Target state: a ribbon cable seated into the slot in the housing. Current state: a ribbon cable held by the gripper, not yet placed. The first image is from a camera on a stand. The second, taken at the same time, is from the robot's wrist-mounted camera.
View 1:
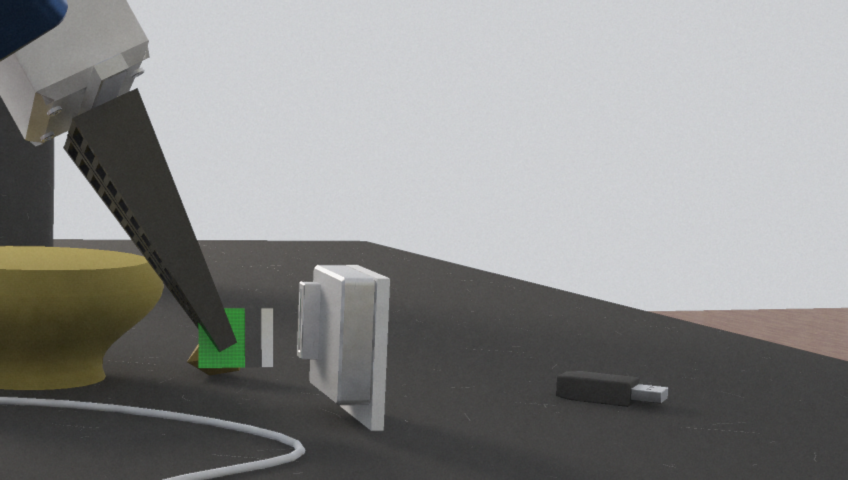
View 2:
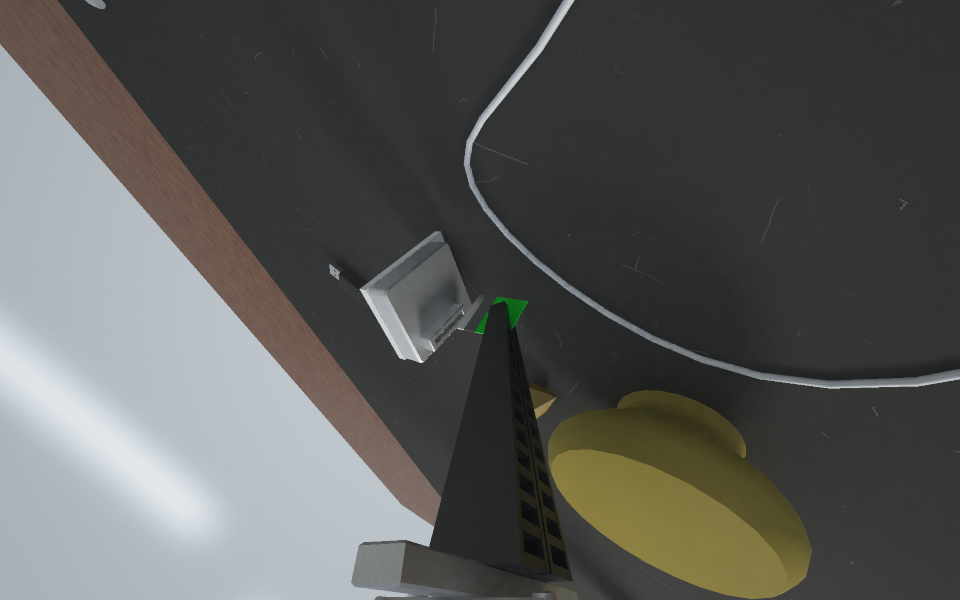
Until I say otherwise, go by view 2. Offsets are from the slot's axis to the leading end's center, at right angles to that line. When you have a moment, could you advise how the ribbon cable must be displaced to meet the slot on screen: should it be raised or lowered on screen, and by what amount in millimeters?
Lowered, 9.1 mm
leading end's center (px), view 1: (272, 337)
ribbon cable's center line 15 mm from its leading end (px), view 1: (230, 337)
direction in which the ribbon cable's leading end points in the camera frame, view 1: [0.95, 0.01, 0.31]
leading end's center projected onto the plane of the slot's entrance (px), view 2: (450, 307)
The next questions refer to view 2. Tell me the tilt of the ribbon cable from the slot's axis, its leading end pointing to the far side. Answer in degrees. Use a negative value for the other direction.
0
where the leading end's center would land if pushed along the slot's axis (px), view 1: (304, 337)
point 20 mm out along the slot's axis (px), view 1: (245, 320)
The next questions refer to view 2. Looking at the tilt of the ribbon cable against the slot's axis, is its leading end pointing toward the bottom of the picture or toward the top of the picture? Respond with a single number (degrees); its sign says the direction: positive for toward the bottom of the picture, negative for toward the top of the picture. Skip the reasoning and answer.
0
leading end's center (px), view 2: (469, 311)
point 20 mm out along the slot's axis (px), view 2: (482, 334)
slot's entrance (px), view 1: (300, 320)
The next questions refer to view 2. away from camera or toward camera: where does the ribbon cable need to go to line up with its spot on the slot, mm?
away from camera, 2.4 mm
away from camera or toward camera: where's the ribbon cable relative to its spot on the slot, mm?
toward camera, 2.4 mm
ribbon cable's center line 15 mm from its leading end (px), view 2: (495, 315)
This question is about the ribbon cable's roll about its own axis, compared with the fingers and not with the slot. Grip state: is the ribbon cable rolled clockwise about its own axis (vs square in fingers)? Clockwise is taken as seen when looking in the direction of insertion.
yes
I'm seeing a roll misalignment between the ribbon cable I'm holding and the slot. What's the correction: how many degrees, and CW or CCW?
10° CW
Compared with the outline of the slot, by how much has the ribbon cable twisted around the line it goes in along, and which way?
Anticlockwise, 10°.
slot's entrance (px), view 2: (449, 327)
